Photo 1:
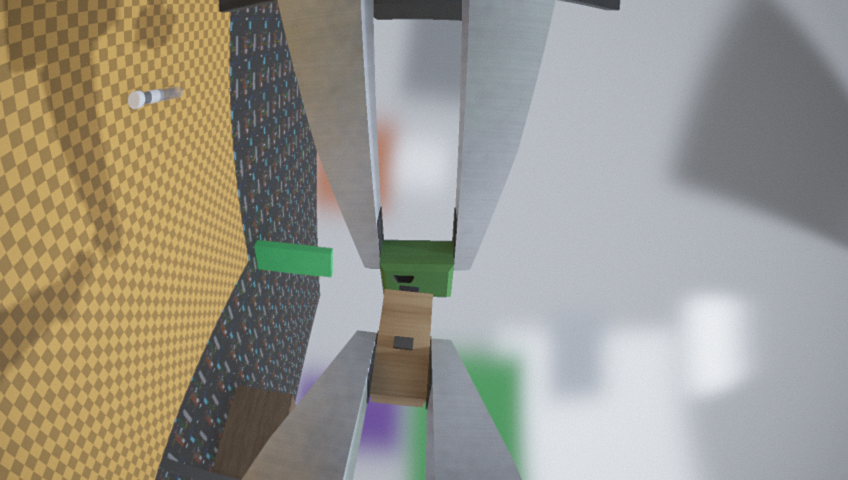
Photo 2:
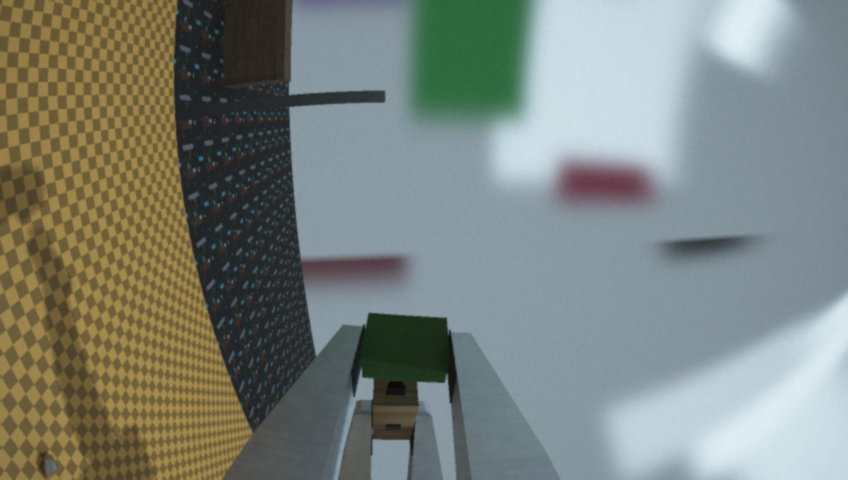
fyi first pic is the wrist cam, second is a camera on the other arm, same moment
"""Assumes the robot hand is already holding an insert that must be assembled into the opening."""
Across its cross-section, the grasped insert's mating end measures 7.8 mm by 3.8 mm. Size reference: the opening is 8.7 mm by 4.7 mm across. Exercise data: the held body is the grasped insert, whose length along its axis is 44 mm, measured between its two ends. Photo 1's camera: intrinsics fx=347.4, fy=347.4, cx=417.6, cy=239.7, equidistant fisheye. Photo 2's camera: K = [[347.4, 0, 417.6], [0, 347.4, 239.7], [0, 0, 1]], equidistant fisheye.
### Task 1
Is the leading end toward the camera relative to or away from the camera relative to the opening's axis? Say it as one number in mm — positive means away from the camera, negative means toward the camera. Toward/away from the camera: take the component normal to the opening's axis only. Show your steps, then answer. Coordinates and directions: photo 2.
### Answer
Photo 2: leading end at (396, 384), opening at (390, 369)
Photo 1: leading end at (409, 288), opening at (403, 279)
Let g be the gap along the axis, d the offset away from photo 2's camera, and s the offset to the right in photo 2
s ≈ 2.4 mm
In photo 2 it looks 6.1 mm out along the axis: 0.65 g - 0.76 d + 0.01 s = 6.1
In photo 1 it looks 3.4 mm out along the axis: 0.76 g + 0.65 d - 0.03 s = 3.4
Solving: g = 6.6 mm, d = -2.4 mm
Answer: -2.4

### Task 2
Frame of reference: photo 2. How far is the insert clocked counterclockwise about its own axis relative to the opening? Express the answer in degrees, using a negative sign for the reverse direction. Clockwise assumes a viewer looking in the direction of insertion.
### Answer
-5

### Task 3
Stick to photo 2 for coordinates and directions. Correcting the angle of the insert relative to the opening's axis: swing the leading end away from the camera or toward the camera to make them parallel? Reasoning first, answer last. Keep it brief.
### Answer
Leading end at (396, 384)
30 mm back along its center line: (392, 415)
If it were straight, that would be at (394, 423)
The difference has a component of 7.7 px away from the camera
At about 1.8 px/mm, that's 7.7 / 1.8 = 4.3 mm
Its tail end leans asin(4.3 / 30) = 8° that way, so its leading end points toward the camera
Answer: Away

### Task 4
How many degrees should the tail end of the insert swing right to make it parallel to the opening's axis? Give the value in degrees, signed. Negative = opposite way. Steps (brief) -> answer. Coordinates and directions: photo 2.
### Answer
Leading end at (396, 384)
30 mm back along its center line: (392, 415)
If it were straight, that would be at (394, 423)
The difference has a component of 2.6 px left
At about 2.22 px/mm, that's 2.6 / 2.22 = 1.2 mm
Its tail end leans asin(1.2 / 30) = 2° that way, so its leading end points right
Answer: +2

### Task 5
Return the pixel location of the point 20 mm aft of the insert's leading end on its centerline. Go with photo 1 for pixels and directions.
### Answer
(404, 335)

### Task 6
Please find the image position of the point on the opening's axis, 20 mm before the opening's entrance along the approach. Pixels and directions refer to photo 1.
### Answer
(400, 320)

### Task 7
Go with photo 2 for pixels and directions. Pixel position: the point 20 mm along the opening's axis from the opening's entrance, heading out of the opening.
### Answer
(389, 399)

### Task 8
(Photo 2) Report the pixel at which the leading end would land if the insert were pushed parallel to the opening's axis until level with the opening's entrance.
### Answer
(396, 374)

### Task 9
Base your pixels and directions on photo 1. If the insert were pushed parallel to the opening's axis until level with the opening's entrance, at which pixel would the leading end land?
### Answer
(409, 275)
